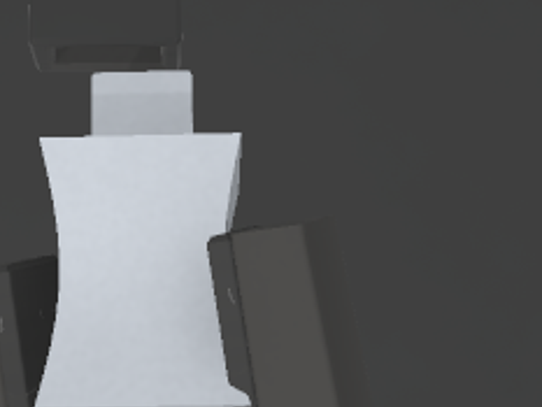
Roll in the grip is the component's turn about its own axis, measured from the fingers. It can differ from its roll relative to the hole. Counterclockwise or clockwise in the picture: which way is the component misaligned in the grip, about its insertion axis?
clockwise
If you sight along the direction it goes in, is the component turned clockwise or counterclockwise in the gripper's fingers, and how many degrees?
Clockwise, 21 degrees
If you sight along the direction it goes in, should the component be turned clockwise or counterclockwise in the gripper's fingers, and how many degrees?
Counterclockwise, 21 degrees
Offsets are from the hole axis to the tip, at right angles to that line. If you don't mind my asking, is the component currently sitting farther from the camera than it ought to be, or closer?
closer
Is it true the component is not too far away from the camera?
Yes
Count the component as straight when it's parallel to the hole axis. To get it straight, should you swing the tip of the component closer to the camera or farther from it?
closer
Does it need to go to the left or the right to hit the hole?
left
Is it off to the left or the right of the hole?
right
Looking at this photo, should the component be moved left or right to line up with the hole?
It should be moved left.
